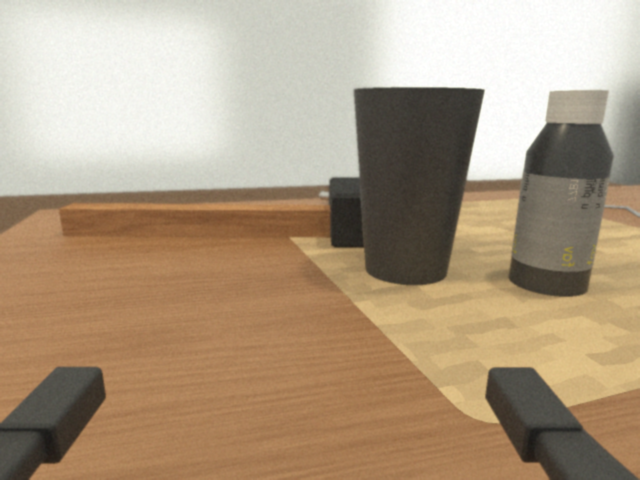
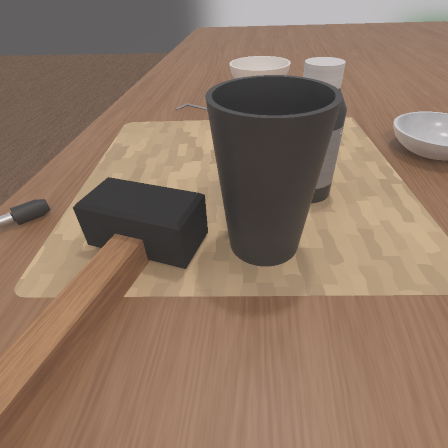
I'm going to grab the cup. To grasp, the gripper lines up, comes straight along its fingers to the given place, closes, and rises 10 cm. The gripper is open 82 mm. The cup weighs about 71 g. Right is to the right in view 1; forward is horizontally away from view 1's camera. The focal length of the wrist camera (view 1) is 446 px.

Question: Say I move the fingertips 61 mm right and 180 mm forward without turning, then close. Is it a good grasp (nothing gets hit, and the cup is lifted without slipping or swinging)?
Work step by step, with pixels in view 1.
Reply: Open fingertips: (345, 206) and (481, 207)
Their height above the table: 42 mm
Way in: clear.
The fingers overlap it by 25 mm from their tips.
Width at the pads: 58 mm
Once gripped, the pads press on it about 15° from head-on.
Weight: about 71 g
Center of mass: (411, 187)
The pads can hold that.
Answer: Yes

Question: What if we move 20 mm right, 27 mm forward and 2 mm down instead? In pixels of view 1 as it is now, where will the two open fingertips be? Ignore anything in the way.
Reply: (224, 330) and (521, 330)

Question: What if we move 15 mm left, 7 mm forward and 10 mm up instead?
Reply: (47, 326) and (413, 327)

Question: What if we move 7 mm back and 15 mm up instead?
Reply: (77, 337) and (508, 338)

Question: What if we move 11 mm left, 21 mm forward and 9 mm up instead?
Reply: (96, 303) and (417, 303)
